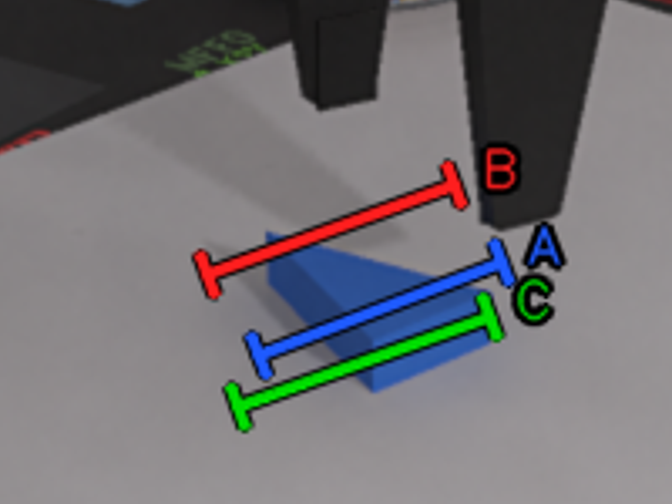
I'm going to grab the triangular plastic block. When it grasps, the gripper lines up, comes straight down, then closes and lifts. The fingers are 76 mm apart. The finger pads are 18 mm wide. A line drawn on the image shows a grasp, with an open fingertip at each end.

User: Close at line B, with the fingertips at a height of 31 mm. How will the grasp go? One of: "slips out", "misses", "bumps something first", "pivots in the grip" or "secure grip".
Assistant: misses
